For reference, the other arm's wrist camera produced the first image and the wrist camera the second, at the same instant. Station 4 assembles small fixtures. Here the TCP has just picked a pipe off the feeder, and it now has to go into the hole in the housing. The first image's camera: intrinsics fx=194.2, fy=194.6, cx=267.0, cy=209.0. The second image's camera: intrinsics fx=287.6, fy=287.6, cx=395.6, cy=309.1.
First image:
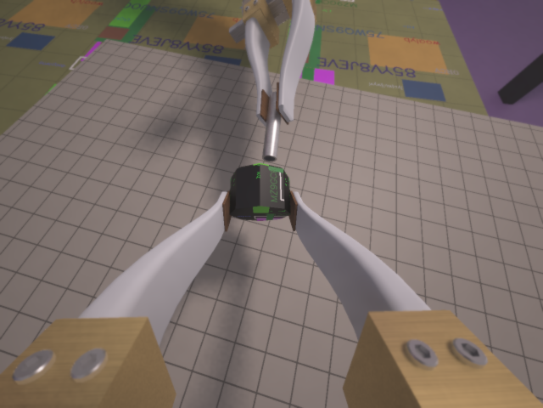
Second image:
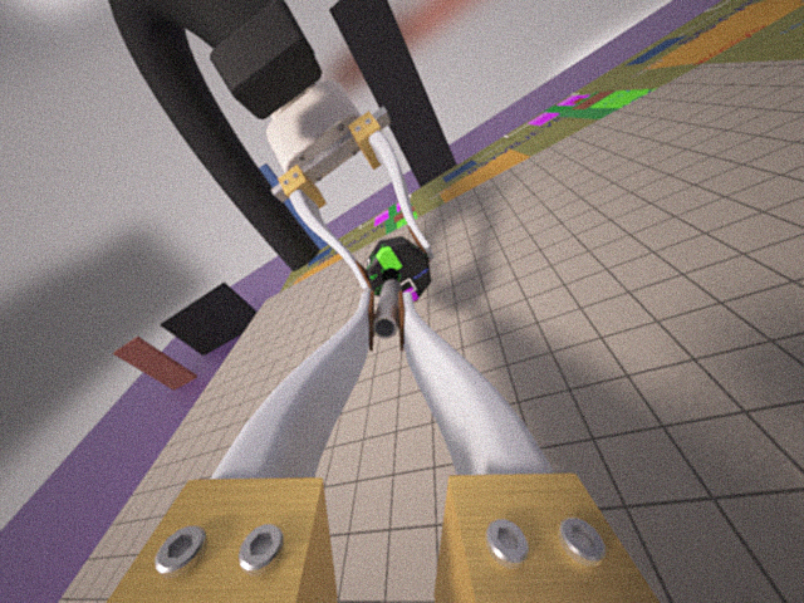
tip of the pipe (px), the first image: (269, 158)
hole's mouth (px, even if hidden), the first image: (267, 173)
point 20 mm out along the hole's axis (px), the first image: (266, 146)
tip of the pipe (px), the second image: (392, 288)
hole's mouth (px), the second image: (390, 276)
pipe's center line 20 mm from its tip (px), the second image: (389, 302)
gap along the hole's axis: 12.0 mm
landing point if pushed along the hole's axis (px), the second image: (390, 281)
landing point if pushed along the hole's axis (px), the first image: (269, 175)
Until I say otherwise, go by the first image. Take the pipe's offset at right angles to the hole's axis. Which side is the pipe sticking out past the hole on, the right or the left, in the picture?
right
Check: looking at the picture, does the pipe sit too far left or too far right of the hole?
Too far right
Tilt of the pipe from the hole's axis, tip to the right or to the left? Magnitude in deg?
left, 7°
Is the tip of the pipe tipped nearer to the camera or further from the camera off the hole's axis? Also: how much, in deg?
further, 5°
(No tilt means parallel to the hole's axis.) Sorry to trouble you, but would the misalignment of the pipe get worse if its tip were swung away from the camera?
Yes
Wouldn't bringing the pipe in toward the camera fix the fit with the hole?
Yes
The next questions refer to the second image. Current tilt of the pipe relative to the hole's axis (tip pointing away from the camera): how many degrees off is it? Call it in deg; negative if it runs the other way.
3
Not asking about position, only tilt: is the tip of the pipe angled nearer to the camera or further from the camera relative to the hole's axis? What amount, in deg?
further, 3°
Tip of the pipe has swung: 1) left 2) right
2
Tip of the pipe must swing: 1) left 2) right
1
